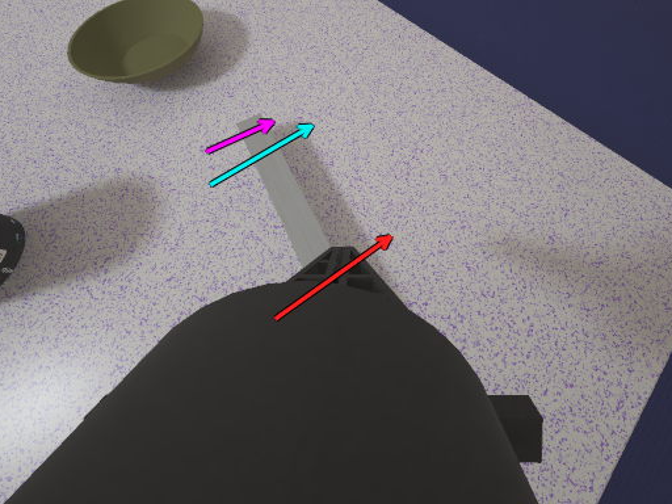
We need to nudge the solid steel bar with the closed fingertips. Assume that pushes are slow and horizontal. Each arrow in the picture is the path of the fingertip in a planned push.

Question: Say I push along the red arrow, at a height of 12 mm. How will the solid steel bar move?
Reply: It slides, and turns counterclockwise by about 35° (seen from above).
